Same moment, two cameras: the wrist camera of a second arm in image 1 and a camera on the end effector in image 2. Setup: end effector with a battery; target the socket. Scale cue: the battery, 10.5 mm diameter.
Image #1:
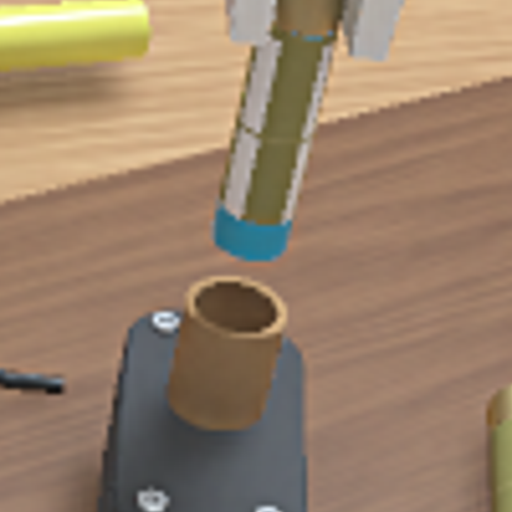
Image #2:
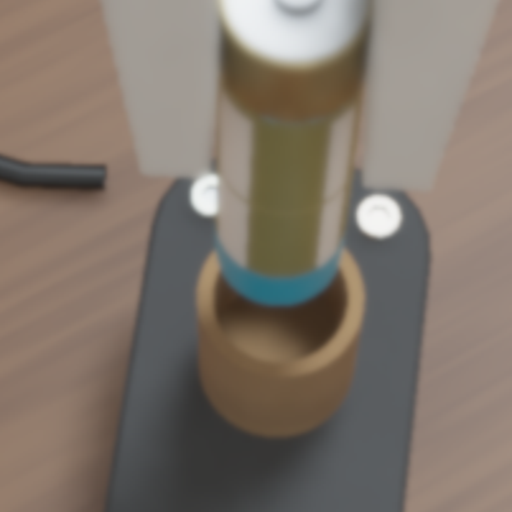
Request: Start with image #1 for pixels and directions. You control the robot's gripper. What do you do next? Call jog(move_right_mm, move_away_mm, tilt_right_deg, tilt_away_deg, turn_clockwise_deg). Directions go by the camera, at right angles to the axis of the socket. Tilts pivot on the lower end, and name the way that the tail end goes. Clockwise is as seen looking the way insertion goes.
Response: jog(0.4, -0.1, 0, 0, 0)
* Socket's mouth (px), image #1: [236, 306]
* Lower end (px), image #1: [248, 241]
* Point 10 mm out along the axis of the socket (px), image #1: [250, 248]
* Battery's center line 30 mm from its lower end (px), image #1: [292, 50]
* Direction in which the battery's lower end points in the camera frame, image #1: [-0.13, 0.83, 0.55]
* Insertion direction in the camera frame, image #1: [-0.12, 0.83, 0.55]
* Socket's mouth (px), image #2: [280, 297]
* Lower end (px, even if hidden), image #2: [278, 247]
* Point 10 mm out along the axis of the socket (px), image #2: [283, 253]
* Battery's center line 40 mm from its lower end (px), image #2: [295, 22]
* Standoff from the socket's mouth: 11.0 mm
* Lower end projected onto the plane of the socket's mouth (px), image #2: [276, 295]
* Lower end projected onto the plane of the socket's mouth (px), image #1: [233, 305]

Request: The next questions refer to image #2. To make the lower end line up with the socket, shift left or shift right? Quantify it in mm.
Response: Right, 0.4 mm
